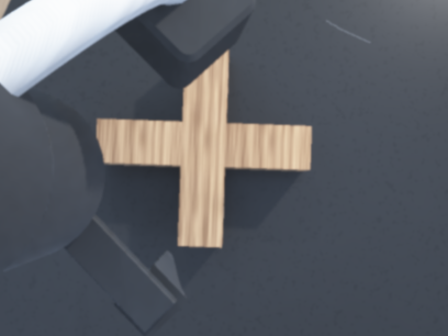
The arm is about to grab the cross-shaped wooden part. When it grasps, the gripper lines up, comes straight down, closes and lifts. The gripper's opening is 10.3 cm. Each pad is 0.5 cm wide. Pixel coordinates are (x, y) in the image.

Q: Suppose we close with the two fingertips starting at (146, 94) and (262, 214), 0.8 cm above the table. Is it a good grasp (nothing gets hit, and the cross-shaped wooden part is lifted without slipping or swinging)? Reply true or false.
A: true
